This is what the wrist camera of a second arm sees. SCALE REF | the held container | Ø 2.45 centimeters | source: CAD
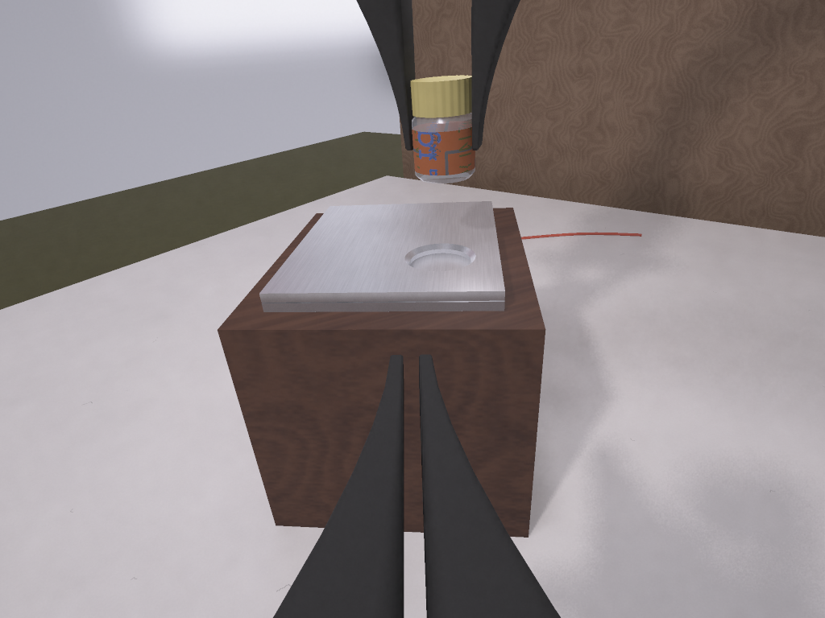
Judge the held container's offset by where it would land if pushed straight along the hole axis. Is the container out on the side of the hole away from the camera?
Yes
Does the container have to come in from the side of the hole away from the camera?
Yes
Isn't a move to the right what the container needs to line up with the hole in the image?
No
